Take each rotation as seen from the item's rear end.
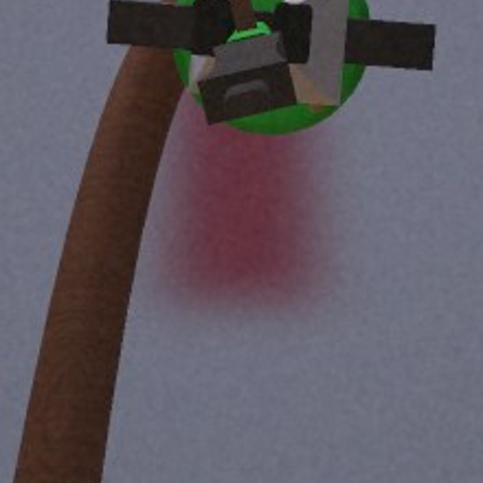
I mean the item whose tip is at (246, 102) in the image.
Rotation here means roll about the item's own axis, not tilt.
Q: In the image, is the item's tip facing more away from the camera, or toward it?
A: Toward
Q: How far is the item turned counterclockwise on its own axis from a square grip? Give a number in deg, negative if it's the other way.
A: -18
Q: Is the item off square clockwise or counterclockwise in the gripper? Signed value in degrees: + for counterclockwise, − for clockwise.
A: -18
